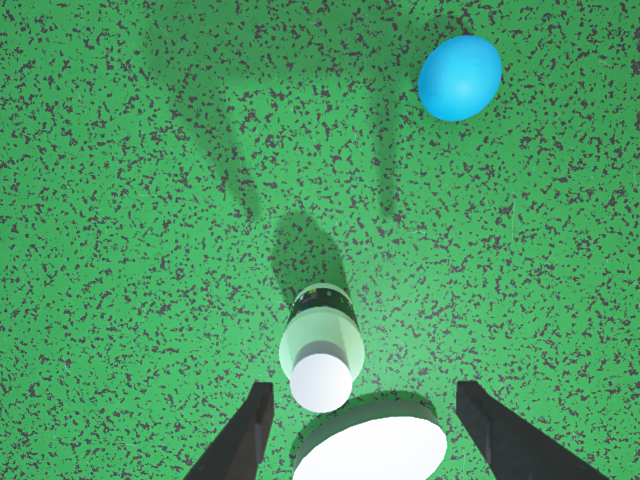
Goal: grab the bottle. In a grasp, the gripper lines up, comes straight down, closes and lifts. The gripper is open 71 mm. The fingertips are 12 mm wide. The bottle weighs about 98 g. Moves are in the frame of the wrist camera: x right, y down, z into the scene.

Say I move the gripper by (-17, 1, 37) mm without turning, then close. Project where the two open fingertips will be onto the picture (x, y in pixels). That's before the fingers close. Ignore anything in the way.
(251, 364) and (390, 363)

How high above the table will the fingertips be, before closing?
78 mm

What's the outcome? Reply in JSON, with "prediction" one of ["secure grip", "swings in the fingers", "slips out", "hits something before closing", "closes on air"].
{"prediction": "secure grip"}
